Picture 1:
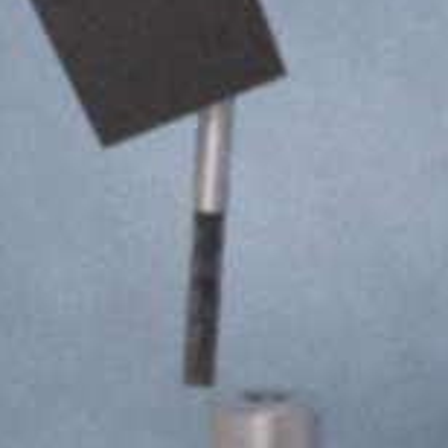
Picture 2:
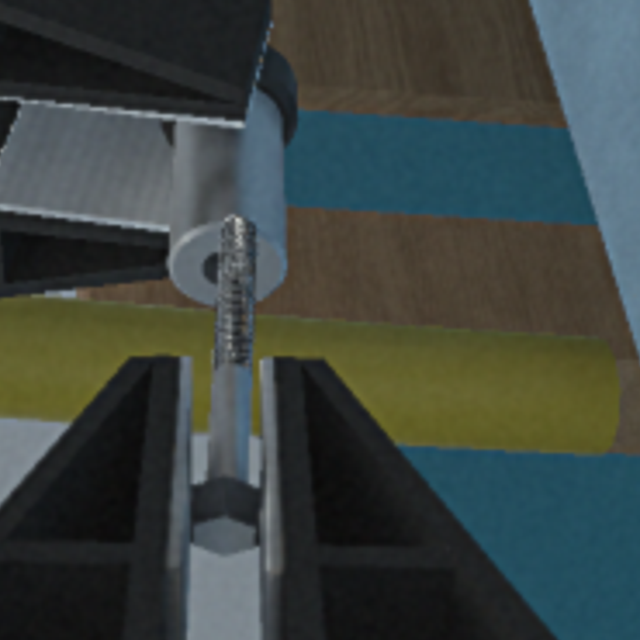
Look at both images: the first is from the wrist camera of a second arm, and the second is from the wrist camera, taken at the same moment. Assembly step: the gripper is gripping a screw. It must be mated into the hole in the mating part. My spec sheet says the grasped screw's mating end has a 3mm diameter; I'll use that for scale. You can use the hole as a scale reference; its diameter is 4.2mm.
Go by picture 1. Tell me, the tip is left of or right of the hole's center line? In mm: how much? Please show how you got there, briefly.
Tip at (197, 385), hole at (265, 397)
Gap along the axis ≈ 0.7 mm
Pushed straight in, it lands at (197, 394)
Its miss has a component of 67.9 px left
Scale that way ≈ 12.4 px/mm
Offset = 67.9 / 12.4 = 5.5 mm
Final answer: 5.5 mm left
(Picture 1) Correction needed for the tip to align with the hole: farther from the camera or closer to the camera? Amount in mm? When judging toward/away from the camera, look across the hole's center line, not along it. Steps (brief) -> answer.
Picture 1: tip at (197, 385), hole at (265, 397)
Picture 2: tip at (239, 226), hole at (227, 268)
Let g be the gap along the axis, d the offset away from picture 1's camera, and s the offset to the right in picture 1
s ≈ -5.5 mm
In picture 1 it looks 0.9 mm out along the axis: 0.98 g + 0.21 d + 0.01 s = 0.9
In picture 2 it looks 0.9 mm across the axis (right is positive): 1.0 d + 0.03 s = 0.9
Solving: g = 0.7 mm, d = 1.1 mm
Final answer: 1.1 mm closer
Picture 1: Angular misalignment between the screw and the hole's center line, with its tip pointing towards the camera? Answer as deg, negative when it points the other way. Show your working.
If it were straight, the screw would be seen about 78° from end-on
It's seen about 76° from end-on
Its back end leans 78 - 76 = 2° closer to the camera, so its tip points farther from the camera
Final answer: -2
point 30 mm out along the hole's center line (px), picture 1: (264, 22)
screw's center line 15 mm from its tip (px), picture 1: (210, 202)
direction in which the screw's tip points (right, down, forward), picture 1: [-0.07, 1.00, 0.07]
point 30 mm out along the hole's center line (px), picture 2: (224, 597)
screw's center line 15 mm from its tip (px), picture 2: (231, 383)
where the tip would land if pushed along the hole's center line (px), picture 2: (239, 219)
